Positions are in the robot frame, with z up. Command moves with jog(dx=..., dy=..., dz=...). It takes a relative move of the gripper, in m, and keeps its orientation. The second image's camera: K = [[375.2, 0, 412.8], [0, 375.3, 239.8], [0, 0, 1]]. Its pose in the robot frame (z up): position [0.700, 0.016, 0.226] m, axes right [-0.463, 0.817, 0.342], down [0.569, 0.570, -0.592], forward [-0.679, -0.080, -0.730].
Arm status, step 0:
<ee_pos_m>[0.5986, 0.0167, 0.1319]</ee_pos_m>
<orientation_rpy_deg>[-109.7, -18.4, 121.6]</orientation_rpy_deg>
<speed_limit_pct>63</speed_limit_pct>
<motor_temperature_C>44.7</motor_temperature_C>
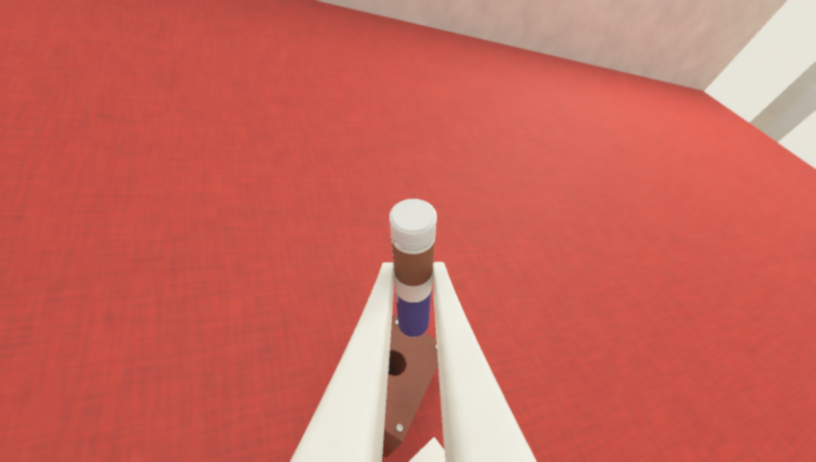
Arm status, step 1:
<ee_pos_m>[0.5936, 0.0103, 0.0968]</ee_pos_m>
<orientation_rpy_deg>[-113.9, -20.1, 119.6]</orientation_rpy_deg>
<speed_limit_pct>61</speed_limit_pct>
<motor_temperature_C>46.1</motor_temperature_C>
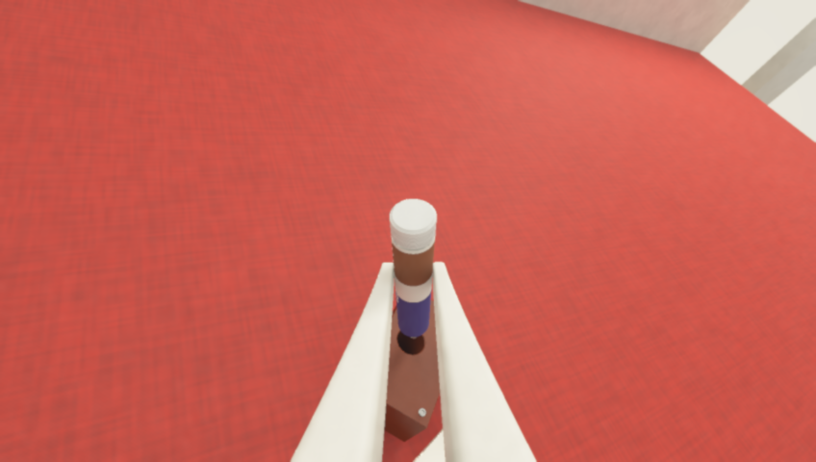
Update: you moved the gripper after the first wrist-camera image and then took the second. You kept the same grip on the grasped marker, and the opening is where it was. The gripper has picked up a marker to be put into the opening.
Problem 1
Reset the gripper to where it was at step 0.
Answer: jog(dx=0.0050, dy=0.0064, dz=0.0351)
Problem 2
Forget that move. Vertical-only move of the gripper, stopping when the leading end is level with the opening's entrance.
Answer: jog(dx=0.0000, dy=0.0000, dz=-0.0040)
